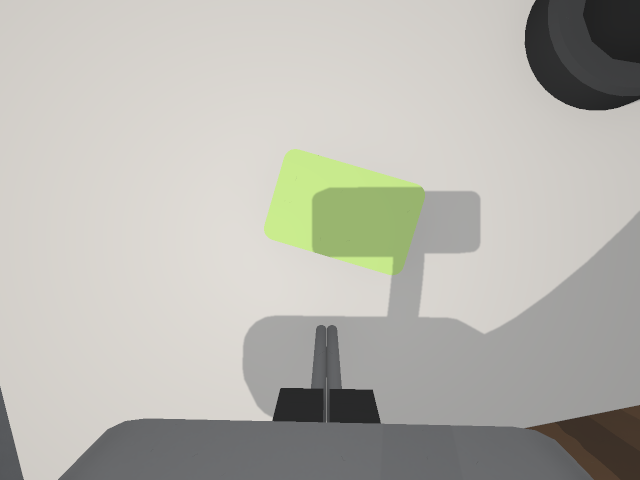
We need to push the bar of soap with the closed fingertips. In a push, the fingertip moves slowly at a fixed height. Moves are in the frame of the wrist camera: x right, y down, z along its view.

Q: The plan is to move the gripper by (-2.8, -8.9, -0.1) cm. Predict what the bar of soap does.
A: It slides, and turns clockwise by about 35° (seen from above).
